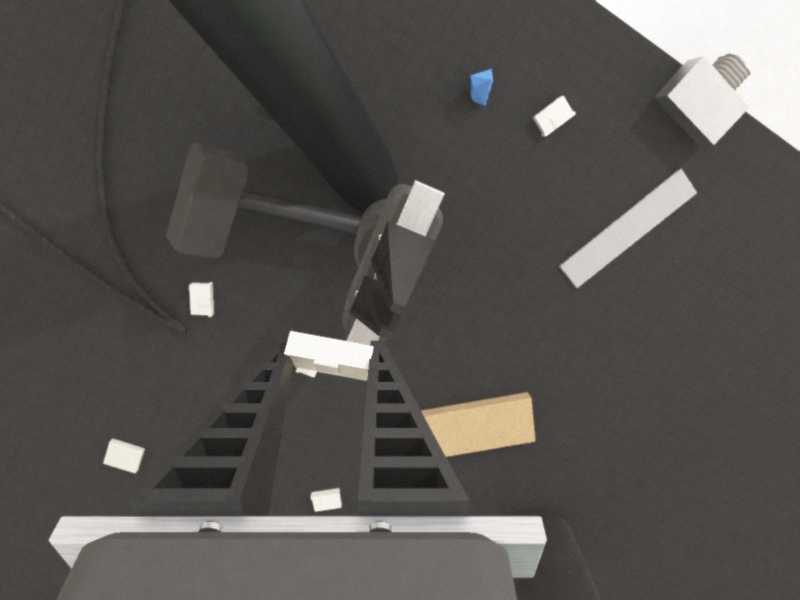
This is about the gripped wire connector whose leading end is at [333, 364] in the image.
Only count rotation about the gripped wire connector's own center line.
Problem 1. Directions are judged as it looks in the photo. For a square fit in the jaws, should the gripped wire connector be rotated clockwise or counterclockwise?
Counterclockwise
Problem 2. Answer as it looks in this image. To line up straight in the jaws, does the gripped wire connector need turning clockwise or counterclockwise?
Counterclockwise
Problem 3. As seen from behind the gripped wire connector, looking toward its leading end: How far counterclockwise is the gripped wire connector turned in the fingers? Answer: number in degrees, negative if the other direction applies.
-10
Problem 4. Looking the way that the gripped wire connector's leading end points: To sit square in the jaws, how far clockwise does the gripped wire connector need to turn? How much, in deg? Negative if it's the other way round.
-10
